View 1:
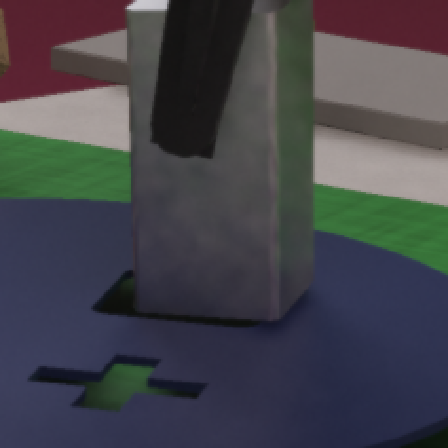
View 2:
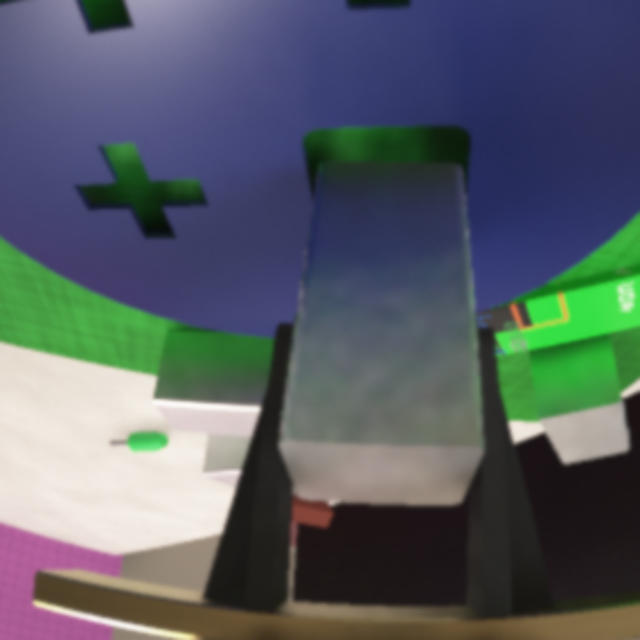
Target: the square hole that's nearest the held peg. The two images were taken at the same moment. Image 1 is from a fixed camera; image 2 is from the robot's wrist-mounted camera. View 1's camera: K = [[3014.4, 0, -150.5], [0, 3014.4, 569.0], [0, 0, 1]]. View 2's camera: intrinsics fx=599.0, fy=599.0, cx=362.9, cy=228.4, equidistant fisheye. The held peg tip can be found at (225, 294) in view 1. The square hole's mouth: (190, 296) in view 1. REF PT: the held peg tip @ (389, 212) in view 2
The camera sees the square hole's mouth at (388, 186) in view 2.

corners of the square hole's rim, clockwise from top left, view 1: (129, 266), (291, 281), (255, 329), (86, 312)
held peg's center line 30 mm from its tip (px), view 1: (223, 140)
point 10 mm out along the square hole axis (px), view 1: (192, 246)
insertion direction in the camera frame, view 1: [0.00, 0.93, 0.37]
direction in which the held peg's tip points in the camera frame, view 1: [0.06, 0.93, 0.37]
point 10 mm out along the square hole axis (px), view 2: (388, 224)
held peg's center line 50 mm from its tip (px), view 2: (382, 436)
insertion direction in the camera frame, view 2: [0.03, -0.77, 0.64]
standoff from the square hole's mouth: 1.2 mm
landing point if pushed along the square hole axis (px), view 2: (389, 208)
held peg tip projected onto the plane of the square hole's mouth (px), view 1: (225, 300)
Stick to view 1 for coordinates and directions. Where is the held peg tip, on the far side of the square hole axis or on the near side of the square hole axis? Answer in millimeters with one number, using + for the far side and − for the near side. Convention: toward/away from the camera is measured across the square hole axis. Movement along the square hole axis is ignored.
-1.5
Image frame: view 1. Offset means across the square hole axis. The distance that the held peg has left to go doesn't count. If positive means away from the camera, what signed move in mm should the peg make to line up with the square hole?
+1.5 mm
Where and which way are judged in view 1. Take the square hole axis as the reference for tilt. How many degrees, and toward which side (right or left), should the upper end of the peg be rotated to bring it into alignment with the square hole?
3° to the right
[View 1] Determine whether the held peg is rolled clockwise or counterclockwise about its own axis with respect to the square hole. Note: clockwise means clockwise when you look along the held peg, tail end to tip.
clockwise
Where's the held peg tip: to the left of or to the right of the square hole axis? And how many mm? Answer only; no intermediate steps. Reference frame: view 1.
right, 6.6 mm
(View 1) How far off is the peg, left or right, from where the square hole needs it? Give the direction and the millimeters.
6.6 mm right
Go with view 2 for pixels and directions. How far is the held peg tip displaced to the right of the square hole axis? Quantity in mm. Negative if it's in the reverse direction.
+0.2
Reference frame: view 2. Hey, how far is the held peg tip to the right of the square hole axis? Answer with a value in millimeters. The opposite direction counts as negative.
+0.2
